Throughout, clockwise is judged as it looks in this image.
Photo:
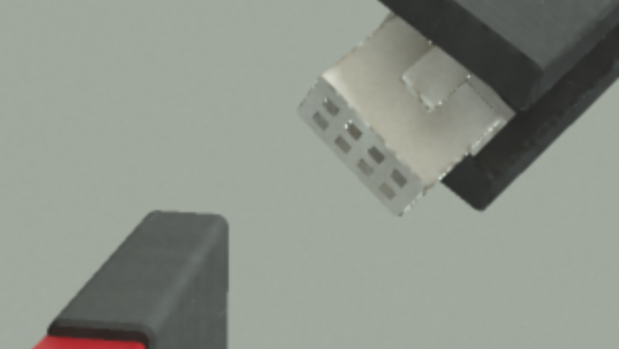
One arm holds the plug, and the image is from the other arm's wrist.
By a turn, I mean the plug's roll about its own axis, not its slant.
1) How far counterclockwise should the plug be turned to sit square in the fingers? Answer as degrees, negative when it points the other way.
14.0
